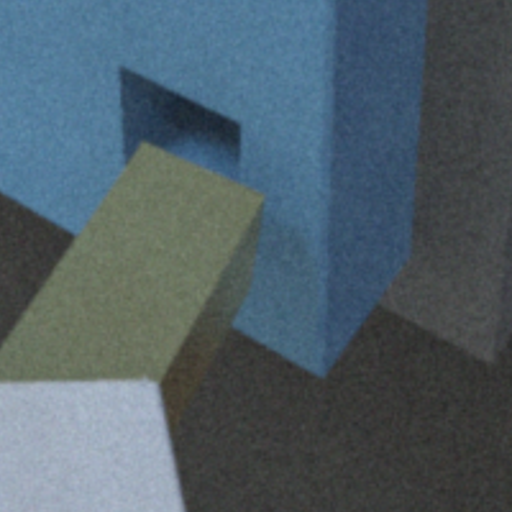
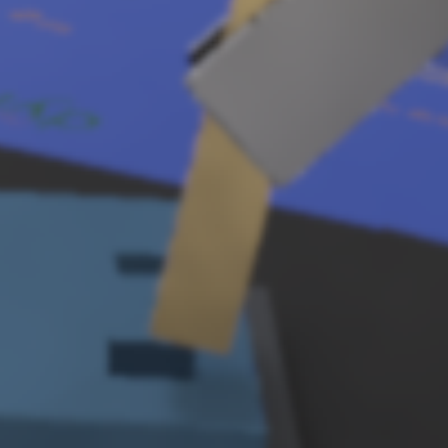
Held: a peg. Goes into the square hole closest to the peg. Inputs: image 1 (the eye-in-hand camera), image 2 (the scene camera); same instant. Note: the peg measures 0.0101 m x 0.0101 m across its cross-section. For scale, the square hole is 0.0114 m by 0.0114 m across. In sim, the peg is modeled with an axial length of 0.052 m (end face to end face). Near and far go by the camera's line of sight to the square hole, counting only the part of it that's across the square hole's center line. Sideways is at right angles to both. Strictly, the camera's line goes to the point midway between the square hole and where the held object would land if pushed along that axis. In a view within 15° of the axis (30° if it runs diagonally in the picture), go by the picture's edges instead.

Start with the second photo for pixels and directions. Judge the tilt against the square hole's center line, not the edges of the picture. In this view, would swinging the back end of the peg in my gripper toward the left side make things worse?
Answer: No
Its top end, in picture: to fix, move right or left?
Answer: left
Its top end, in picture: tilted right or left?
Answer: right
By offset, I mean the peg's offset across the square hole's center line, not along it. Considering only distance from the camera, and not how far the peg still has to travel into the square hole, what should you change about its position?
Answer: Move it farther from the camera
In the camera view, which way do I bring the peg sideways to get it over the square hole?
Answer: To the left
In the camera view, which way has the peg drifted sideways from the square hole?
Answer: To the right
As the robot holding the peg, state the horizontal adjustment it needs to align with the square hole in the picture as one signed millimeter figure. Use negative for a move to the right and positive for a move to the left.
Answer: +4.4 mm
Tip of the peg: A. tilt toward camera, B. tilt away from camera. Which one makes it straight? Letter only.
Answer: B
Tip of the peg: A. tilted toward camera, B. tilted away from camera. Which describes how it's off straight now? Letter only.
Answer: A
